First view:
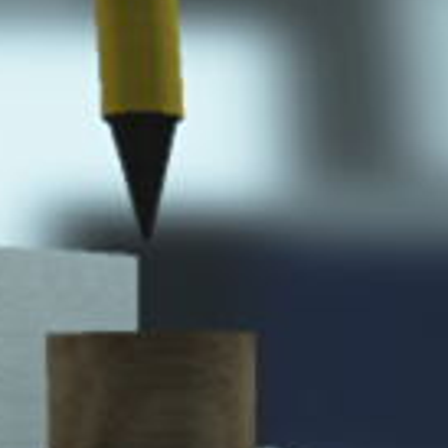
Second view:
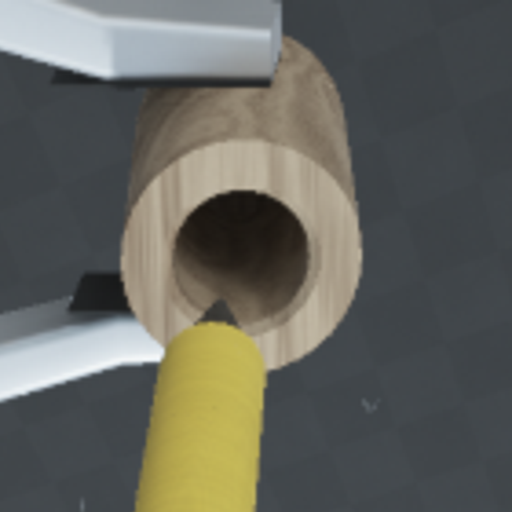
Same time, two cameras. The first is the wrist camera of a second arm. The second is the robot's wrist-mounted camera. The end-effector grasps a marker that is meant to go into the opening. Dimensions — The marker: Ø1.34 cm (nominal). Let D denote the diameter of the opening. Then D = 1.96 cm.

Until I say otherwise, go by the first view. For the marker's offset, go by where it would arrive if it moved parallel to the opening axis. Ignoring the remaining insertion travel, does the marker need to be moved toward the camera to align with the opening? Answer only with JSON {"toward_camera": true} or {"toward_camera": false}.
{"toward_camera": false}
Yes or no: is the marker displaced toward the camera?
Yes
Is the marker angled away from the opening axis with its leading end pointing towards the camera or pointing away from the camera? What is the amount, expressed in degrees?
away, 3°
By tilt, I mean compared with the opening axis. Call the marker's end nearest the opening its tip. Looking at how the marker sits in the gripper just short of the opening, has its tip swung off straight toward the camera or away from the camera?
Its tip has swung 3° away from the camera.
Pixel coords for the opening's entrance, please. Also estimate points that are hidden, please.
[150, 333]
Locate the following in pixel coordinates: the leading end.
[146, 240]
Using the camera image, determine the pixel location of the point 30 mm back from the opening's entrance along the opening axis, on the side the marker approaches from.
[143, 149]
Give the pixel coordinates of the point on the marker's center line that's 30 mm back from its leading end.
[139, 57]
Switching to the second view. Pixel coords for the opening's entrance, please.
[240, 263]
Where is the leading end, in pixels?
[220, 302]
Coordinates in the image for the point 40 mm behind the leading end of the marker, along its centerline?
[201, 456]
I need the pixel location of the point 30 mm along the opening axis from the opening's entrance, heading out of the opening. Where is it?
[241, 362]
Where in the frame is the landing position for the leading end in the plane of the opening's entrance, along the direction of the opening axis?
[221, 257]
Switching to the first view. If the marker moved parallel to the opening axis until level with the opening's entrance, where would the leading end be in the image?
[148, 332]
